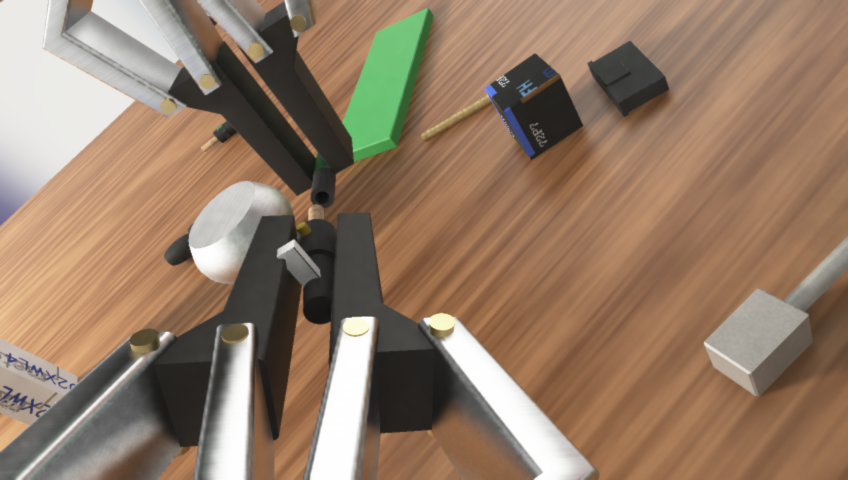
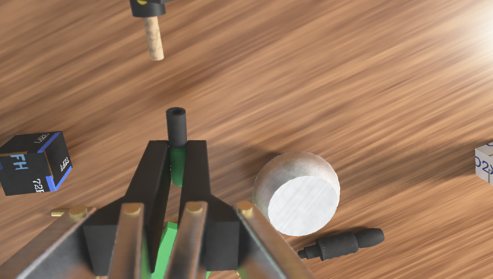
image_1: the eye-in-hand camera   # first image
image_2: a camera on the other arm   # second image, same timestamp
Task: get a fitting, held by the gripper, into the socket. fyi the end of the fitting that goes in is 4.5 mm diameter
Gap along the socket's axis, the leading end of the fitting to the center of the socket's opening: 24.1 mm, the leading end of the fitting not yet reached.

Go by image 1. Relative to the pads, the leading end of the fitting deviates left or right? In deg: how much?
Left, 5°

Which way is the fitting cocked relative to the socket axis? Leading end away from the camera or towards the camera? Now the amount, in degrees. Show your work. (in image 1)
Leading end at (316,211)
30 mm back along its center line: (318,267)
If it were straight, that would be at (308,270)
The difference has a component of 3.8 px towards the camera
At about 3.41 px/mm, that's 3.8 / 3.41 = 1.1 mm
Its rear end leans asin(1.1 / 30) = 2° that way, so its leading end points away from the camera
Final answer: Away, 2°

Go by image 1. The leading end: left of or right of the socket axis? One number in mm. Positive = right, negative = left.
-1.3

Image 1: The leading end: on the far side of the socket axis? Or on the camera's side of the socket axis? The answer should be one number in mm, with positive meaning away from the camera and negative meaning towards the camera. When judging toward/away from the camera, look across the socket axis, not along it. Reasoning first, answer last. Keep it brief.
Image 1: leading end at (316,211), socket at (322,197)
Image 2: leading end at (157,58), socket at (175,111)
Let g be the gap along the axis, d the offset away from image 1's camera, and s the offset to the right in image 1
s ≈ -1.3 mm
In image 1 it looks 4.1 mm out along the axis: 0.46 g + 0.89 d + 0.01 s = 4.1
In image 2 it looks 18.3 mm out along the axis: 0.88 g + 0.32 d + 0.34 s = 18.3
Solving: g = 24.2 mm, d = -7.9 mm
Final answer: -7.9

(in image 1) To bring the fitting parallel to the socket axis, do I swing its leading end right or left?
Right

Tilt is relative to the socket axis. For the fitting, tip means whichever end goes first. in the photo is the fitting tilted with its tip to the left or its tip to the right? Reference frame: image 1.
left
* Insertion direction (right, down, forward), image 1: [-0.09, -0.53, 0.84]
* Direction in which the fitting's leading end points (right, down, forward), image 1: [-0.18, -0.51, 0.84]
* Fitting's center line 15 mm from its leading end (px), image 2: (149,12)
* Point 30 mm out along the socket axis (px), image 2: (170,35)
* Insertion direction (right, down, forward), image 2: [-0.05, 0.83, 0.55]
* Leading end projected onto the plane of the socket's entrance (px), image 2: (163,120)
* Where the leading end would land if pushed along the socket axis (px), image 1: (321,175)

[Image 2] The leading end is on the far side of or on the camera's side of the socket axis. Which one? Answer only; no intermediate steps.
Camera's side

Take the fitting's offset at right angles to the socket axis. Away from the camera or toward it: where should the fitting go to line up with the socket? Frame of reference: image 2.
Away from it

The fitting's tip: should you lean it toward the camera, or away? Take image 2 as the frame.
away
